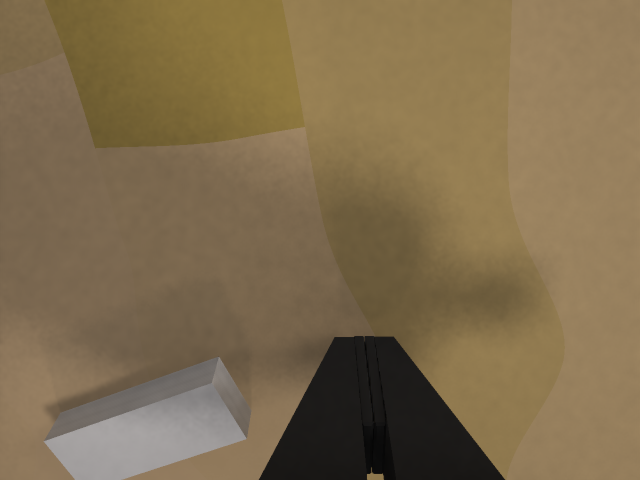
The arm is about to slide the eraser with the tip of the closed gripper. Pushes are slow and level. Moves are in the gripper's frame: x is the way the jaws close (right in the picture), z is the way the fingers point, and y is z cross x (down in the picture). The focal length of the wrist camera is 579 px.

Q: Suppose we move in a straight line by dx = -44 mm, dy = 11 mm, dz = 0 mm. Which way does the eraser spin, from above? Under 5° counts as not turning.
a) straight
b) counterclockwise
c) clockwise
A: b

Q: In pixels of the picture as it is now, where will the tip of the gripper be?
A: [193, 392]
